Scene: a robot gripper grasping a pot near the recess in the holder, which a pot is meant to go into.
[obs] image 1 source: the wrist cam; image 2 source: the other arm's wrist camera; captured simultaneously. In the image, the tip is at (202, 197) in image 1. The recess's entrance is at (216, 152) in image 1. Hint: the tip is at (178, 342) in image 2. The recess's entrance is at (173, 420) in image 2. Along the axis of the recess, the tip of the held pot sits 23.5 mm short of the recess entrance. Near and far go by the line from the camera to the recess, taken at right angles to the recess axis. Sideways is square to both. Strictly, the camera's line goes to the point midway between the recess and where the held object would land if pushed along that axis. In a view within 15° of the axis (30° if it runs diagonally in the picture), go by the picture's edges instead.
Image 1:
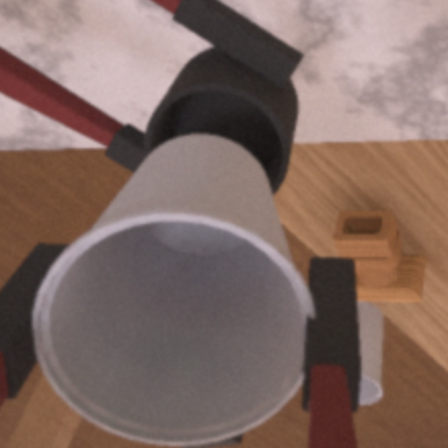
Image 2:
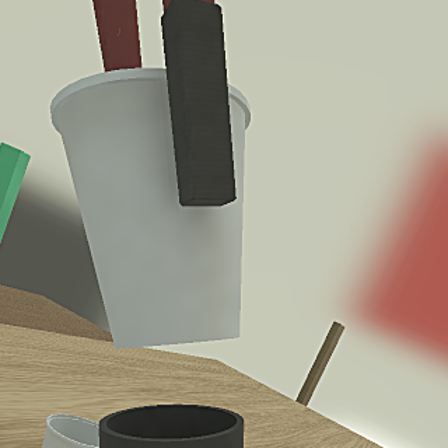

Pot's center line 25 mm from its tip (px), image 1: (194, 243)
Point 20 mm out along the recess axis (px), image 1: (204, 184)
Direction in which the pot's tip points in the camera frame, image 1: [-0.08, -0.40, 0.91]
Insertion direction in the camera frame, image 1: [0.03, -0.45, 0.89]
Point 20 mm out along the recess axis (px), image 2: (171, 354)
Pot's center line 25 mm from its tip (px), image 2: (169, 255)
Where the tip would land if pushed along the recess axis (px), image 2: (179, 419)
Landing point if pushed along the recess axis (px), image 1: (217, 159)
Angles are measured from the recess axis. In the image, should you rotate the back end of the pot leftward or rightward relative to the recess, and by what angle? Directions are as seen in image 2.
Rightward, 5.3°
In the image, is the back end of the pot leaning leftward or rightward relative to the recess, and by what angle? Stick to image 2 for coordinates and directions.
Leftward, 5.3°
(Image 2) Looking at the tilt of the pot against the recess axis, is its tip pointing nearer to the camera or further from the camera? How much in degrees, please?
Nearer, 5.0°
